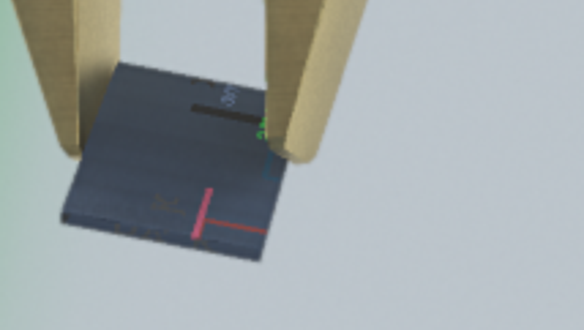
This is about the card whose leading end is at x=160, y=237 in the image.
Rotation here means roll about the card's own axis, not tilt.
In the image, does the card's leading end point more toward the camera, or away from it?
toward
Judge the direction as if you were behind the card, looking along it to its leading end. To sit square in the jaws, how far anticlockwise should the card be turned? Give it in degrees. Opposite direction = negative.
-17
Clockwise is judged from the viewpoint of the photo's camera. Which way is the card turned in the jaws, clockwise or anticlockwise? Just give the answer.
clockwise
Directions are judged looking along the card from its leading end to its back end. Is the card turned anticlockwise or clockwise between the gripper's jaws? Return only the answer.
clockwise
